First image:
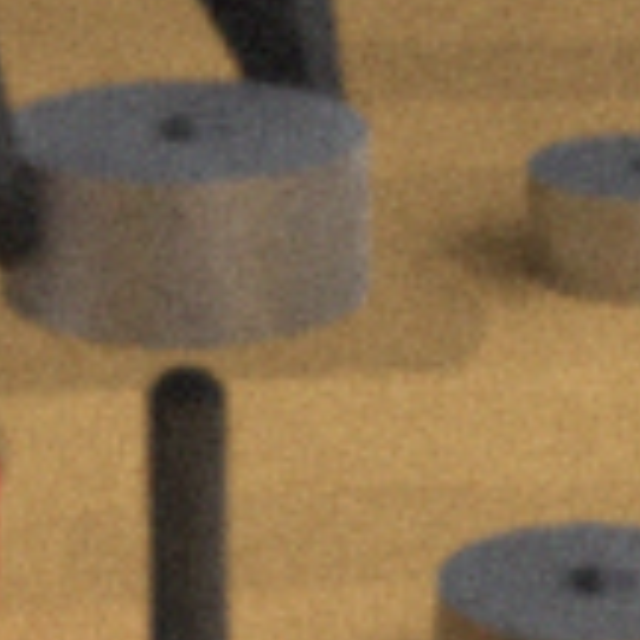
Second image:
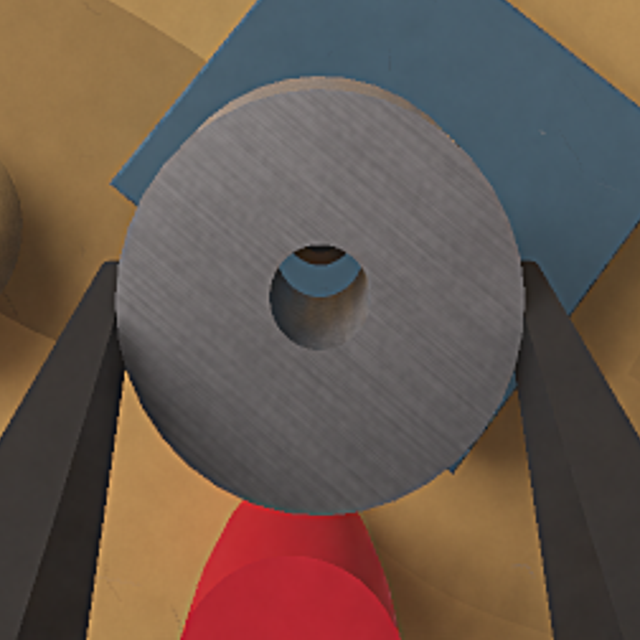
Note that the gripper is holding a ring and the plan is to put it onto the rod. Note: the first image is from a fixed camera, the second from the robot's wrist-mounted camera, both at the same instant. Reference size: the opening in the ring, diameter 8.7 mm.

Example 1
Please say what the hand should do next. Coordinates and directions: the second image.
It's lined up and straight, so slide it straight on.
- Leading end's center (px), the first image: (184, 289)
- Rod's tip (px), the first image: (186, 372)
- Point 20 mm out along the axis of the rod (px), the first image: (183, 171)
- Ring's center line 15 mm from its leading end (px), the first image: (182, 137)
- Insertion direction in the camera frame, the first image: [0.01, 0.97, 0.24]
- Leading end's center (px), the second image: (320, 252)
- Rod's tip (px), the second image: (320, 232)
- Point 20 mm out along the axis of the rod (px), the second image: (320, 282)
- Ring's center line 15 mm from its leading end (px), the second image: (320, 294)
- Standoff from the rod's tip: 8.3 mm
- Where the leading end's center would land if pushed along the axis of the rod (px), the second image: (320, 233)
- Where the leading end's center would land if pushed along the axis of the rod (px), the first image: (185, 372)
